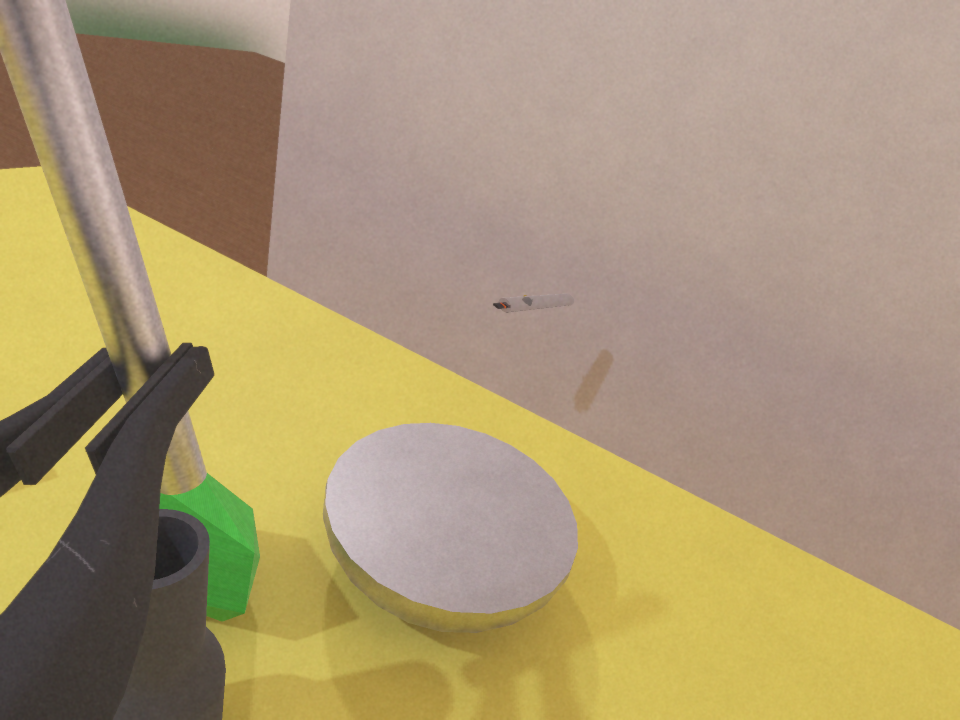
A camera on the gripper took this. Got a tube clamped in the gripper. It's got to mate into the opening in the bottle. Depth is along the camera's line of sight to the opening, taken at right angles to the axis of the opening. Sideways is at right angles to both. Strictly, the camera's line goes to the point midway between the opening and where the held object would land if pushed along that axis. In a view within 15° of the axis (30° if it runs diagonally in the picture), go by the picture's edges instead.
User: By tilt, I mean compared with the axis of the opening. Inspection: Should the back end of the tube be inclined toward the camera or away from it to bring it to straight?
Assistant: The back end should be inclined 7° toward the camera.
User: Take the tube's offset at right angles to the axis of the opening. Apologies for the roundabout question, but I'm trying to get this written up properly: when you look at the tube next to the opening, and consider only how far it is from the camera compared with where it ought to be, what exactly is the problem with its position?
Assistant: It's too far from the camera
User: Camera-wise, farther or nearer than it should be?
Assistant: Farther
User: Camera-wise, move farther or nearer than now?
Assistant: Nearer
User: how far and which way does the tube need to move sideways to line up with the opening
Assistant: 5.2 mm left
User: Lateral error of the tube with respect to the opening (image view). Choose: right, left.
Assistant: Right
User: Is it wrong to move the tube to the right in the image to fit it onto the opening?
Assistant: Yes
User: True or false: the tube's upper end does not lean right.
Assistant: true
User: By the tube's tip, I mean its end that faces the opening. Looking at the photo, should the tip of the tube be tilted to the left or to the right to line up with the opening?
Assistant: To the left.
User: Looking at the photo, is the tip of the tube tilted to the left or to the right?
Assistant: To the right.
